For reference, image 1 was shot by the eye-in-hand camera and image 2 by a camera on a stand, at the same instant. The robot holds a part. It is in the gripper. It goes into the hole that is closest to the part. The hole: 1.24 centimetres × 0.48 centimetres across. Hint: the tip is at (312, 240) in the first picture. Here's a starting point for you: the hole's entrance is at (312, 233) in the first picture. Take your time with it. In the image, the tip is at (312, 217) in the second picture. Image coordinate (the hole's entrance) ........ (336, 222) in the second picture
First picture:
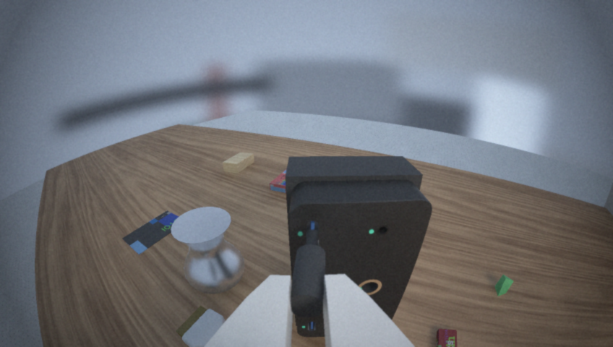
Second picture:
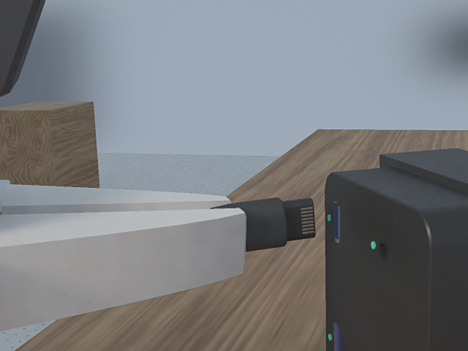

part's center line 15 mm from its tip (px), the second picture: (263, 224)

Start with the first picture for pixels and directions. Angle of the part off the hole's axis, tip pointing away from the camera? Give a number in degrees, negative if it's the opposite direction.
-3

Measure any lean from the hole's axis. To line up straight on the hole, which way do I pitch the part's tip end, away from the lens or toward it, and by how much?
Away from the lens, 3°
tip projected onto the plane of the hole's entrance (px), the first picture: (312, 229)

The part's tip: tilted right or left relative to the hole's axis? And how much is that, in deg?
right, 5°

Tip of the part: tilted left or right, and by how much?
Right by 5°
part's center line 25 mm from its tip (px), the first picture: (307, 294)
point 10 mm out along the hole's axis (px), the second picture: (305, 225)

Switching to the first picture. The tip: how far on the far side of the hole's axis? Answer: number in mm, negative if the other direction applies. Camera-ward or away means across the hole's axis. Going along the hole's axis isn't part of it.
-2

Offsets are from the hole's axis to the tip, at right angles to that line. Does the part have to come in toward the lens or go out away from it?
out
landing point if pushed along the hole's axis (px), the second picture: (336, 215)
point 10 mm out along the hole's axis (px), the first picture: (313, 249)
